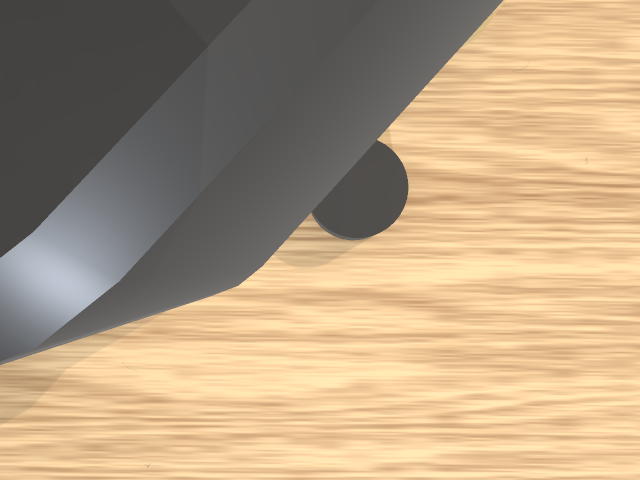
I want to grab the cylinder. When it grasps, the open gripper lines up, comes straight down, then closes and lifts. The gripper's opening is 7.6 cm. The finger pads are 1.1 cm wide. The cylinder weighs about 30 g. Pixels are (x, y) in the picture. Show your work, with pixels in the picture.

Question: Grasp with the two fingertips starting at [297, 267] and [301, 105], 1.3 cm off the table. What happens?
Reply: Way in: clear.
The fingers overlap it by 0.7 cm from their tips.
They only catch its edge, so the first finger pushes it aside.
Answer: A finger catches its edge, and pushes it aside.
